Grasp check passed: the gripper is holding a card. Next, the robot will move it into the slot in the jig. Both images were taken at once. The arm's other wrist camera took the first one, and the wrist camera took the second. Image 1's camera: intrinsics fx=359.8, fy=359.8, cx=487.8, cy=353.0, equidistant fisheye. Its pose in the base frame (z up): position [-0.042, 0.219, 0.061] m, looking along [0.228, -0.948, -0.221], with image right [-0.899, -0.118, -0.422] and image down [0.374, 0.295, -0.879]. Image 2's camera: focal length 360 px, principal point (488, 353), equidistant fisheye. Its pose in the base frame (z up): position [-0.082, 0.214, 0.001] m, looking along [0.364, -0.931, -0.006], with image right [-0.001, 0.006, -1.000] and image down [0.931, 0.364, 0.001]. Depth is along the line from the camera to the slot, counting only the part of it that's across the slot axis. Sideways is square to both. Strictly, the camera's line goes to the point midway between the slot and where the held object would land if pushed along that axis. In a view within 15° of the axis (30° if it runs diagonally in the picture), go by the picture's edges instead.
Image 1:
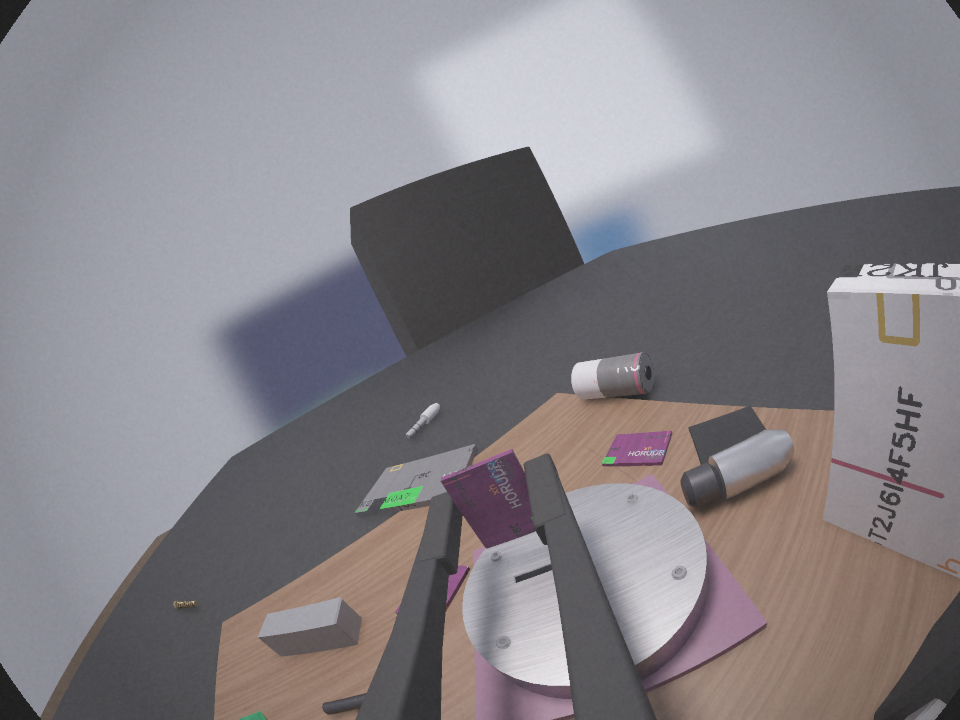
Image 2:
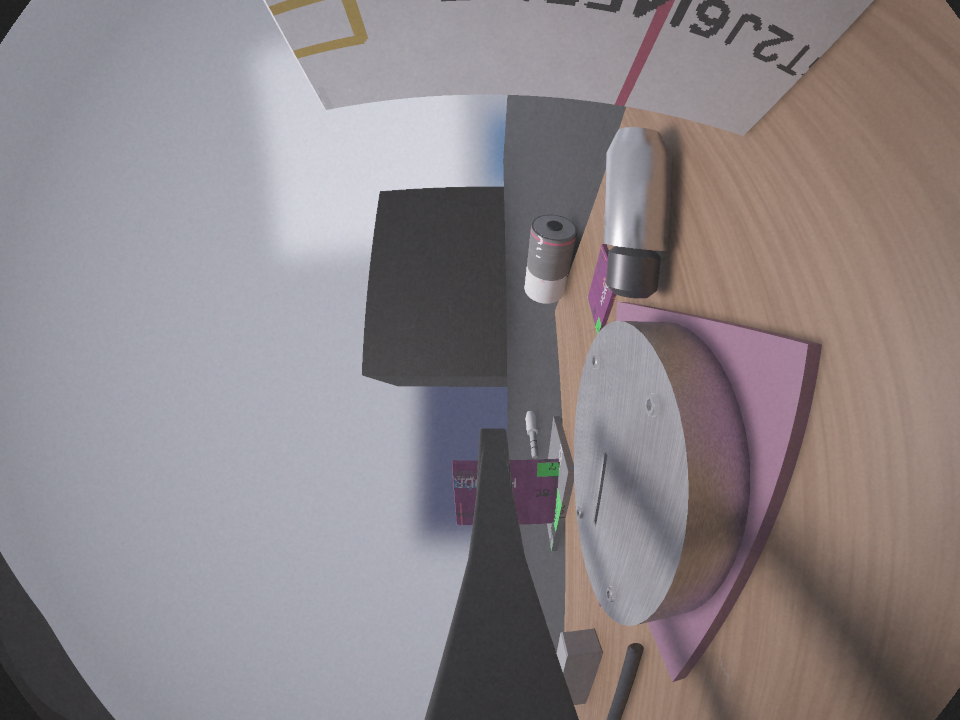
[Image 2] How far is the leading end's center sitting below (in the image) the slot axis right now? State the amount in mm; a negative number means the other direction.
0
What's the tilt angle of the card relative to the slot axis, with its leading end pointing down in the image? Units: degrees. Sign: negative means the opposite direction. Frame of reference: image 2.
0.0
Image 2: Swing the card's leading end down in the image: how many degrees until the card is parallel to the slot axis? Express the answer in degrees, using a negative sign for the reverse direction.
0.0
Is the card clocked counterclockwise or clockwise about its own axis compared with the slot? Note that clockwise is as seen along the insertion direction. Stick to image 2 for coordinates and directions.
Clockwise
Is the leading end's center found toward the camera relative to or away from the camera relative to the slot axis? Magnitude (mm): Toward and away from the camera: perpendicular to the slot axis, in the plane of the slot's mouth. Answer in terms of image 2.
10 mm away
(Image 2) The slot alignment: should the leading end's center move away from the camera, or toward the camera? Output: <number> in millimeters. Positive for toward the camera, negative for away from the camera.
10
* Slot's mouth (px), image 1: (549, 567)
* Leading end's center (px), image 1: (518, 536)
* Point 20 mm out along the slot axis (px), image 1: (527, 529)
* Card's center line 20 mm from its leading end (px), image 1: (492, 494)
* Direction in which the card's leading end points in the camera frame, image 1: [0.44, 0.88, 0.20]
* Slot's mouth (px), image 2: (599, 490)
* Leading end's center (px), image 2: (556, 492)
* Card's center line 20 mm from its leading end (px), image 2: (492, 494)
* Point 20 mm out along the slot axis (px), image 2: (532, 494)
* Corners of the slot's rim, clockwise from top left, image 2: (603, 451), (606, 455), (595, 526), (593, 520)
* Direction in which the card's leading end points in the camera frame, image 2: [1.00, -0.01, -0.02]
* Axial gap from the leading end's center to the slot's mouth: 11 mm
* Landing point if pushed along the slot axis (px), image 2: (590, 490)
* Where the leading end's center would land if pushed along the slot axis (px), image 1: (530, 555)
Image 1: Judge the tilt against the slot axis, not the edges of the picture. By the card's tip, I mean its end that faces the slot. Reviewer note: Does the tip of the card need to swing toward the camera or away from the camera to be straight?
The tip needs to swing 1.5° away from the camera.
